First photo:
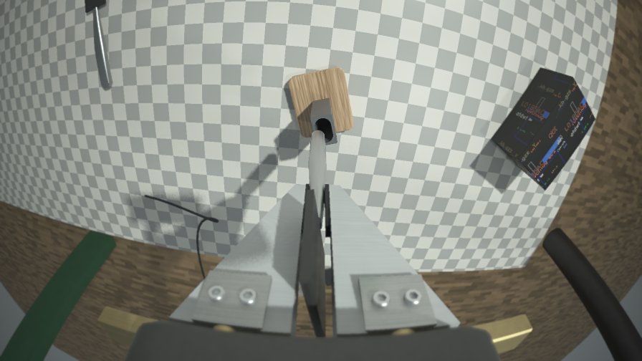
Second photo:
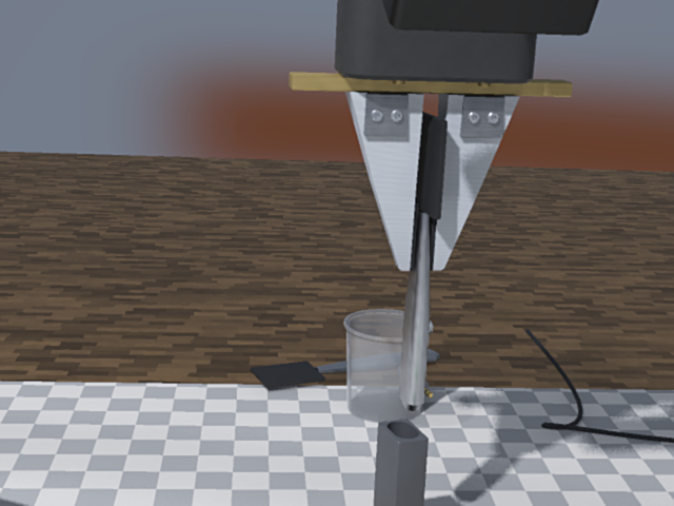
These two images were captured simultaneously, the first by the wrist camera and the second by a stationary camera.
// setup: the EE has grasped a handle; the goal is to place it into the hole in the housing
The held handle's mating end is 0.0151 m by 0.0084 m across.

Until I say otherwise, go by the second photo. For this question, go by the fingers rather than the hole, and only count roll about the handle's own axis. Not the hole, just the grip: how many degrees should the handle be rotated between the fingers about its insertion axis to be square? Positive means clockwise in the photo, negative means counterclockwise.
8°

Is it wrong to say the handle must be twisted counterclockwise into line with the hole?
No

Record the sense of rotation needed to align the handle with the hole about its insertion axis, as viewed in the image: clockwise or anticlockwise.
anticlockwise

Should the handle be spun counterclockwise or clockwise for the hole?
Counterclockwise

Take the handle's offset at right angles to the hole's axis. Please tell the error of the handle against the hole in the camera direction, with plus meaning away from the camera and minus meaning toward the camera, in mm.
+3.5 mm

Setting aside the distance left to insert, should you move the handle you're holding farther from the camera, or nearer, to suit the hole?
Nearer

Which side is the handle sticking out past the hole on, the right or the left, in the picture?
right
